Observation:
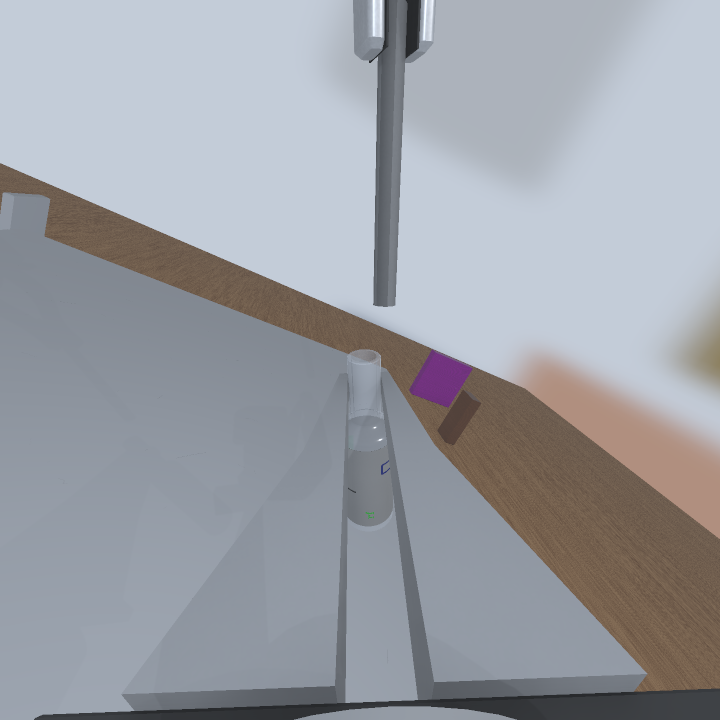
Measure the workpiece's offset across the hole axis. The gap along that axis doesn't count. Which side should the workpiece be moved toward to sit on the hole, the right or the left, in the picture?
left

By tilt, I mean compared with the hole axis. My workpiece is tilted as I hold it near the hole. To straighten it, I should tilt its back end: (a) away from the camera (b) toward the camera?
b

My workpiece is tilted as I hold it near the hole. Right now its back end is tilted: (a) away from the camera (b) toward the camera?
a

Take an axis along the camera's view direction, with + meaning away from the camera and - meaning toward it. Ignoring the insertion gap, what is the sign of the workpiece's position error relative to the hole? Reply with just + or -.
+

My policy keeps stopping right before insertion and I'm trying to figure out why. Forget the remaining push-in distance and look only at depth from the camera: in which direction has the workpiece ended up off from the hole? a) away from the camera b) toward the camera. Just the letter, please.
a

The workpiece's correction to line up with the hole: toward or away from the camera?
Toward

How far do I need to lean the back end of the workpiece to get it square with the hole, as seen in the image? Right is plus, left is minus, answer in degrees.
-2°
